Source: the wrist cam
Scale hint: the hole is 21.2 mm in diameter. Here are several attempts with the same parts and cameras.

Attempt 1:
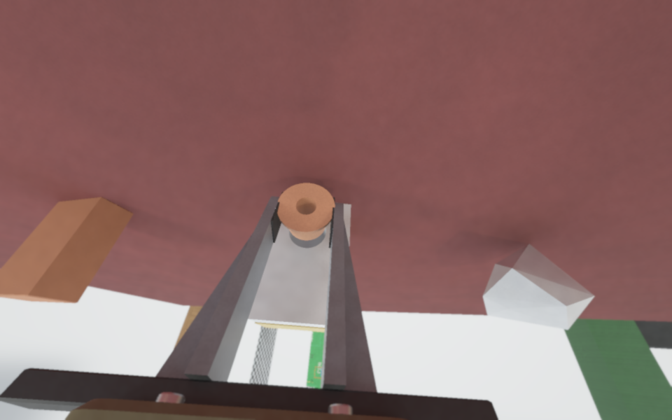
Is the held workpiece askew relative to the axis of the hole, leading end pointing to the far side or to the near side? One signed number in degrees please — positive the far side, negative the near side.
0
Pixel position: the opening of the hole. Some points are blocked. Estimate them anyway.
(307, 230)
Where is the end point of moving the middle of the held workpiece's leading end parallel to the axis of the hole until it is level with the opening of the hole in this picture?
(307, 230)

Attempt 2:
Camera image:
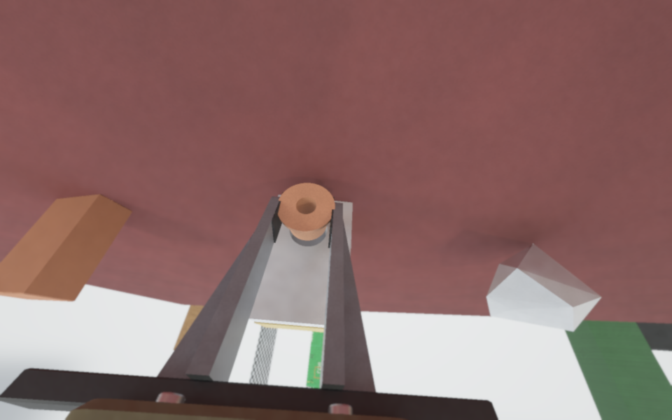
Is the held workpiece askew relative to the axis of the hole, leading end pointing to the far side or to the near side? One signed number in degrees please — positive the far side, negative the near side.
-1
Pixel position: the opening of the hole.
(308, 228)
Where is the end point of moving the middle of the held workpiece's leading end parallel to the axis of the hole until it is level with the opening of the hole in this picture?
(308, 228)

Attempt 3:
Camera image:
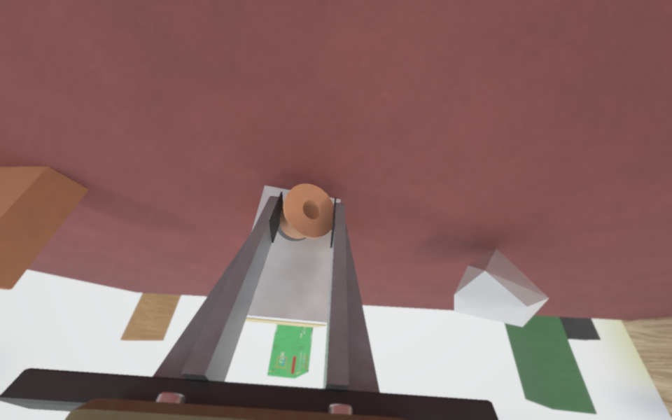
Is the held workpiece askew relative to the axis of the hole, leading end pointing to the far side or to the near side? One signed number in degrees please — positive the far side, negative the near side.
4
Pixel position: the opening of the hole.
(295, 223)
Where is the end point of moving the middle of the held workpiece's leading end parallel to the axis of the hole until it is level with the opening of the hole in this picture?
(295, 223)
